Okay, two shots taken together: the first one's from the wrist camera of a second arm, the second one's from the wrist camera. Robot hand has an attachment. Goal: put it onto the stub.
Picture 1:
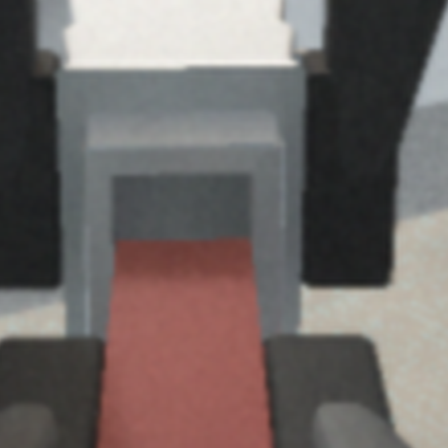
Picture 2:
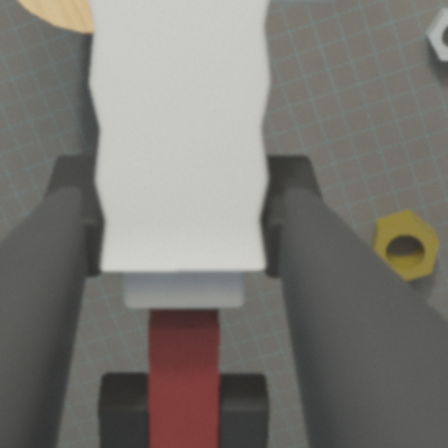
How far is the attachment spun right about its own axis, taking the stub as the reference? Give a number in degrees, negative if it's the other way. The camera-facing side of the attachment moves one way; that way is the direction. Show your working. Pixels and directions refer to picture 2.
Across its leading end, its midline runs from (128, 268) to (240, 266)
Matched to the stub, that would run from (128, 268) to (240, 266)
So it's rolled about 0°
=> 0

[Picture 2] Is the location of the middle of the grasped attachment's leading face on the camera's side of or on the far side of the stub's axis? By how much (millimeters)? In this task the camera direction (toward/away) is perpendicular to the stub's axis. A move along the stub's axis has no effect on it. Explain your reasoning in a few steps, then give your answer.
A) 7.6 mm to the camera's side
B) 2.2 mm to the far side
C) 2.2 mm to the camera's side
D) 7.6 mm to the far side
Picture 2: leading end at (184, 267), stub at (183, 289)
Picture 1: leading end at (183, 263), stub at (184, 314)
Let g be the gap along the axis, d the offset away from picture 2's camera, and s the offset to the right in picture 2
s ≈ 0.0 mm
In picture 2 it looks 3.3 mm out along the axis: 0.82 g + 0.57 d = 3.3
In picture 1 it looks 4.3 mm out along the axis: 0.42 g - 0.91 d = 4.3
Solving: g = 5.5 mm, d = -2.2 mm
=> C
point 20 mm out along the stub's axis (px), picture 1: (183, 223)
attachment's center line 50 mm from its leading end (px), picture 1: (175, 85)
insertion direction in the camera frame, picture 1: [0.00, 0.42, -0.91]
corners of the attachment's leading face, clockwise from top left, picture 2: (132, 232), (236, 231), (244, 308), (123, 309)
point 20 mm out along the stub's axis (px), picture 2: (184, 173)
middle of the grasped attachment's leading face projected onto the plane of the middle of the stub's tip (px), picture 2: (184, 298)
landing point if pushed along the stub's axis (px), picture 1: (184, 290)
